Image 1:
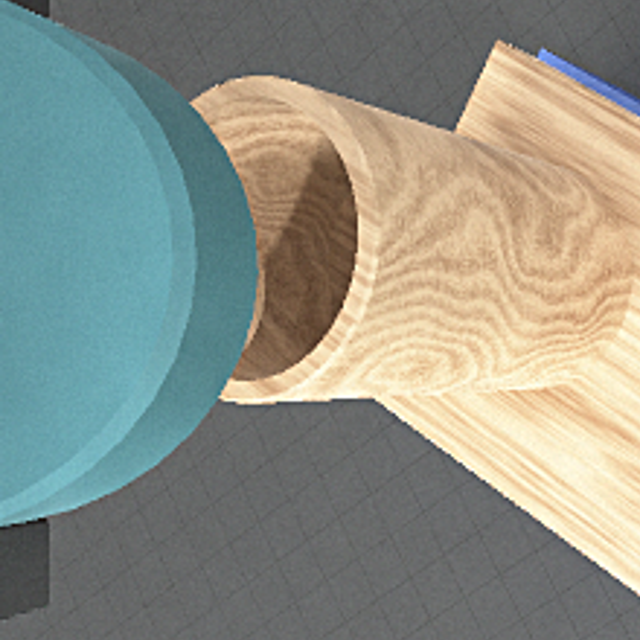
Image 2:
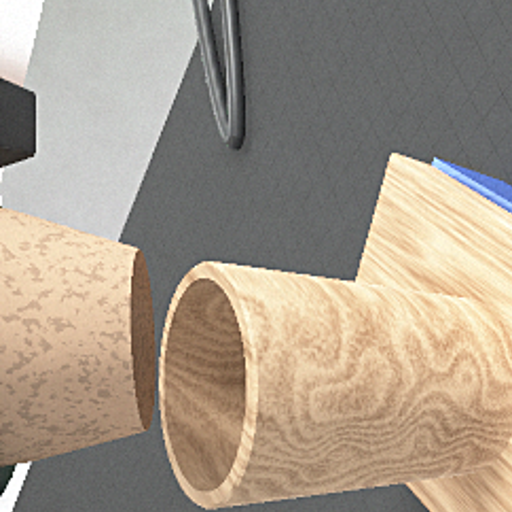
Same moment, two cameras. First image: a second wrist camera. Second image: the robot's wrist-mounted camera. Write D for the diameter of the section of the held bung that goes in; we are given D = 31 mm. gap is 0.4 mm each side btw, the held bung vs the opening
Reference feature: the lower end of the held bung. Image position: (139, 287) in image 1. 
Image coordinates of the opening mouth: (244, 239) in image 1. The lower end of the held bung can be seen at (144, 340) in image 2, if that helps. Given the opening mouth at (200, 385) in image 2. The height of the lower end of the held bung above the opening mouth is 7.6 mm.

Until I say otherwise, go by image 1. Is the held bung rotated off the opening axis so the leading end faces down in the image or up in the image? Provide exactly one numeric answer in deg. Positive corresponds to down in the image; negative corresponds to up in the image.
+3
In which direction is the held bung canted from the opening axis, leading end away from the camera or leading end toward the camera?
away
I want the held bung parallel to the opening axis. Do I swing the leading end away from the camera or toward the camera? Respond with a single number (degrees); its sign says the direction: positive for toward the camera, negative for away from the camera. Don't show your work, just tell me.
+20
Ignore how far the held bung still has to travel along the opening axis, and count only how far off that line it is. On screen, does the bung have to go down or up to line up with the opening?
Up
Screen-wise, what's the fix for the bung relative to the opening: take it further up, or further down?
Take it further up on the screen.
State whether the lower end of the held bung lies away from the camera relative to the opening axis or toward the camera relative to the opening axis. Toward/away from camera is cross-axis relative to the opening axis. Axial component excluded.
away
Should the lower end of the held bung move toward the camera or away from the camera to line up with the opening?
toward
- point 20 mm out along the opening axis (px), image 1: (10, 208)
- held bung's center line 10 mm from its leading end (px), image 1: (49, 277)
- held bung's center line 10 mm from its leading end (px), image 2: (39, 338)
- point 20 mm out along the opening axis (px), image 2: (3, 384)
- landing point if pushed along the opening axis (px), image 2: (211, 344)
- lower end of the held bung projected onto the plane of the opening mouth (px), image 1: (217, 293)
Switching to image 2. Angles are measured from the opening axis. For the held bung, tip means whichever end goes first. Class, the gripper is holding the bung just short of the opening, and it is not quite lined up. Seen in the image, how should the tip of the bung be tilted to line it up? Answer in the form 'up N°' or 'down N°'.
down 2°
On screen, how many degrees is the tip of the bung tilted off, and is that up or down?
2°, up
